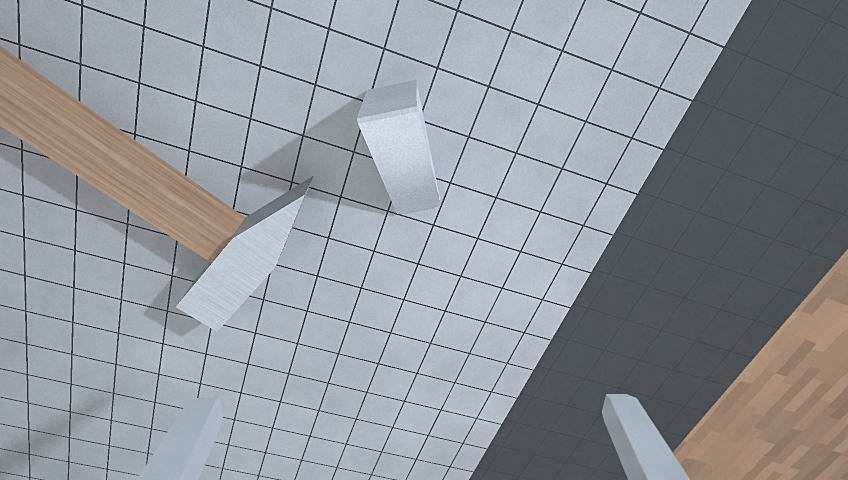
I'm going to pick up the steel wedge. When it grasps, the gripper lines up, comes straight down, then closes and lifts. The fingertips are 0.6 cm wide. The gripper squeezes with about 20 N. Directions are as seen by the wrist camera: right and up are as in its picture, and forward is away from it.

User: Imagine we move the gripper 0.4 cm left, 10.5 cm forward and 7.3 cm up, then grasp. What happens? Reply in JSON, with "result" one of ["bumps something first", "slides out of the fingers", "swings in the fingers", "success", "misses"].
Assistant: {"result": "success"}

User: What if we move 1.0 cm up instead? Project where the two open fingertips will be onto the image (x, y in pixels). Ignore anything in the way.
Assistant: (221, 354) and (604, 351)

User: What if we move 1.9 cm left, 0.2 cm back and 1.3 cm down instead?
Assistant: (123, 477) and (513, 473)
